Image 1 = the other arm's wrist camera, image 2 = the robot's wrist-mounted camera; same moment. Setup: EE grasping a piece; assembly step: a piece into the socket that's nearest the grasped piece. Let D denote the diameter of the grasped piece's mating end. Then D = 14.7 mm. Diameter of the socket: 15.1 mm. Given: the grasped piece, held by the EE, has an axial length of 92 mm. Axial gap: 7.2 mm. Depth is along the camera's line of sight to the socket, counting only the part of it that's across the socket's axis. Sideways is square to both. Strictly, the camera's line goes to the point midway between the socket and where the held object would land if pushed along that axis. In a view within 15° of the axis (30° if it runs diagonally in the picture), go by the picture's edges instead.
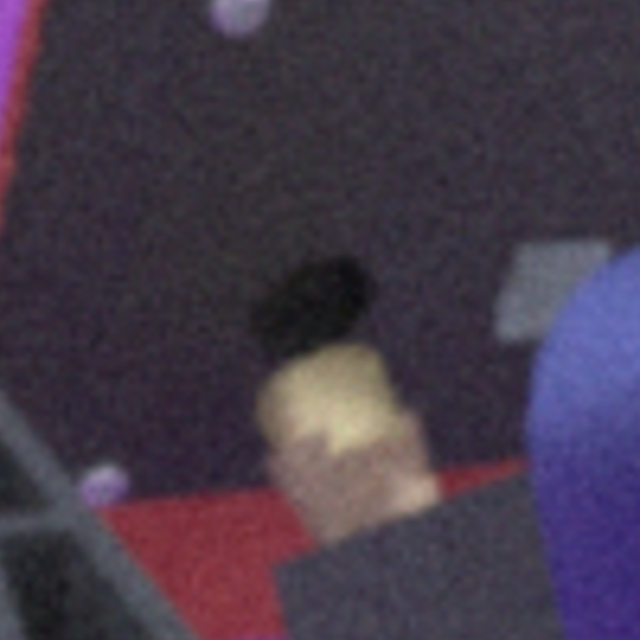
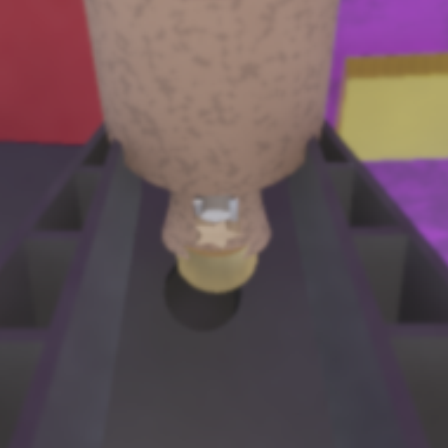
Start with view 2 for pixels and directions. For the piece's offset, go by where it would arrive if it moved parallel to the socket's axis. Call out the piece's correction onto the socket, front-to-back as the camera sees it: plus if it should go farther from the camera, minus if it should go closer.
-4.6 mm
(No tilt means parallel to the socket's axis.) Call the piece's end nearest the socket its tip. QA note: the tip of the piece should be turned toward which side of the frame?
Left
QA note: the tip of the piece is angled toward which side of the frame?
Right
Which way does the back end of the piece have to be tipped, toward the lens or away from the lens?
Toward the lens
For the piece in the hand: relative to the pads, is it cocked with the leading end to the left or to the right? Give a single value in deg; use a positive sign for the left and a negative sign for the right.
0
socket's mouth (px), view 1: (313,308)
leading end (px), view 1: (313,380)
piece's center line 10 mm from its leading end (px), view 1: (348,458)
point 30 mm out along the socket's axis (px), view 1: (423,496)
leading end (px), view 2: (216,259)
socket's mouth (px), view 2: (202,291)
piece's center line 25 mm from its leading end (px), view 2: (215,170)
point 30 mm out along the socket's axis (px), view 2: (222,243)
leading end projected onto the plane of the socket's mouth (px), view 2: (212,269)
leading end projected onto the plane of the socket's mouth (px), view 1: (289,337)
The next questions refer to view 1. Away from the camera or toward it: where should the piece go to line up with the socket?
Toward it
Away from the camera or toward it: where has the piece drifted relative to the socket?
Away from it
